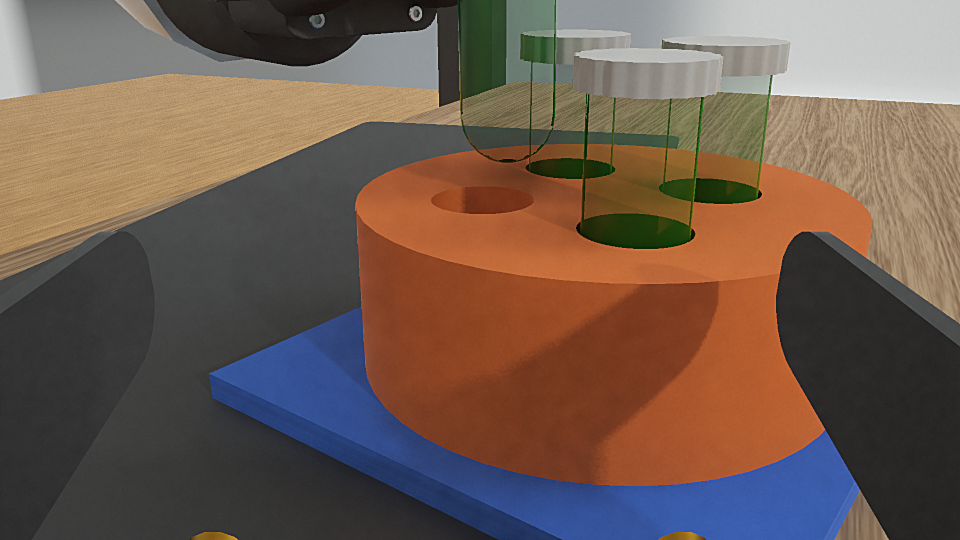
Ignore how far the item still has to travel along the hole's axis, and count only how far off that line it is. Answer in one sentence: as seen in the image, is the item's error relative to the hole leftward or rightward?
Its error is rightward.

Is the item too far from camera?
Yes

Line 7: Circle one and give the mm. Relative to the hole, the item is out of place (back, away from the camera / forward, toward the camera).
Back, away from the camera, 9.7 mm

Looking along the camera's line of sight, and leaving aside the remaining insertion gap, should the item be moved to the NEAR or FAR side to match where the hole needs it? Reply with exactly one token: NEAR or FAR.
NEAR
